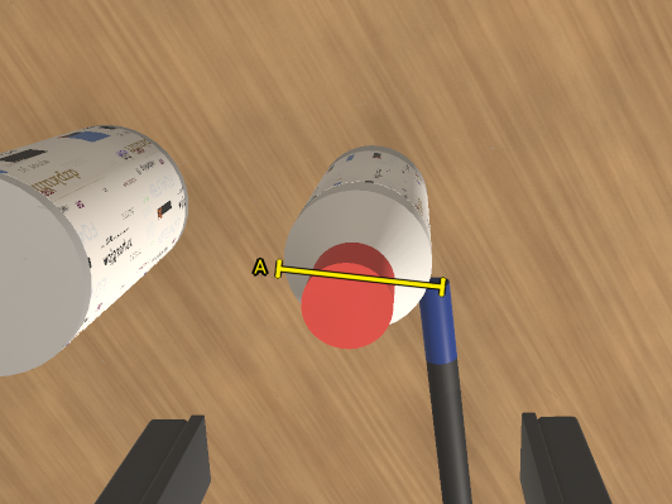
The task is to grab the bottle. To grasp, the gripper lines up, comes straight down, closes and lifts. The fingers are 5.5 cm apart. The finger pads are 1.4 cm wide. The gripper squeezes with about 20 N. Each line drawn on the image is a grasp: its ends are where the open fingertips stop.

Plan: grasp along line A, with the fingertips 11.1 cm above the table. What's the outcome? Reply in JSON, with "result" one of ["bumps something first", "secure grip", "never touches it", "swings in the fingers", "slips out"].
{"result": "secure grip"}
